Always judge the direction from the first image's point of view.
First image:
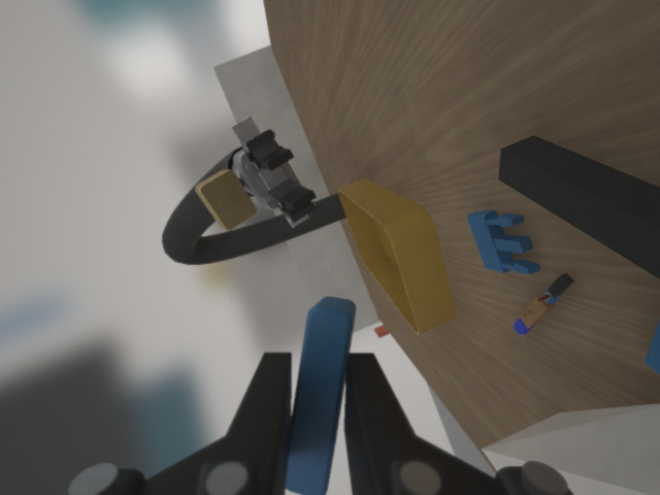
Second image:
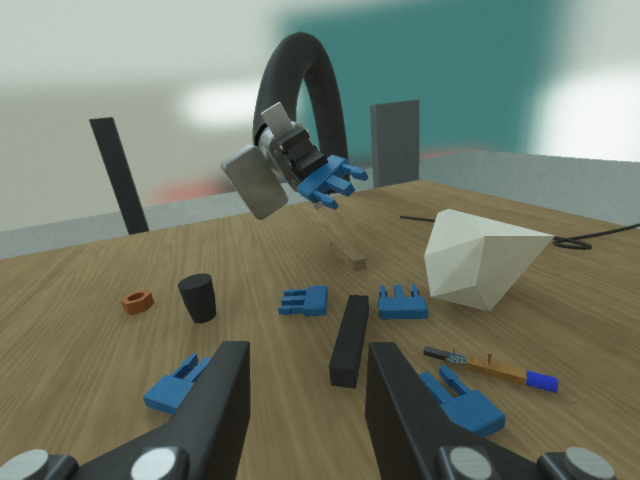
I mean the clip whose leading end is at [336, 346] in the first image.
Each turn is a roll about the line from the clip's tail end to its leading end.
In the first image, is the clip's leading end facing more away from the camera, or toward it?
away
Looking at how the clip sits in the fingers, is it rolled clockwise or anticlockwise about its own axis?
clockwise
